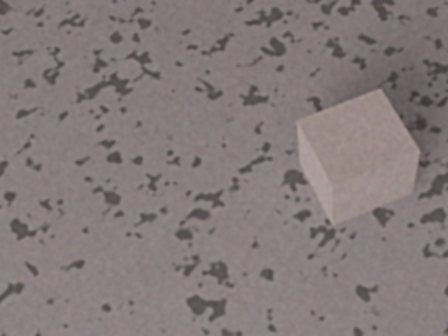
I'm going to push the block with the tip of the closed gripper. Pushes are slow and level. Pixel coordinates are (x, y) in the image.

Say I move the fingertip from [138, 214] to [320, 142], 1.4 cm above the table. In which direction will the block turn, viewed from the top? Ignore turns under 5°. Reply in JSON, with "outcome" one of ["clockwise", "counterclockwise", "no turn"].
{"outcome": "clockwise"}
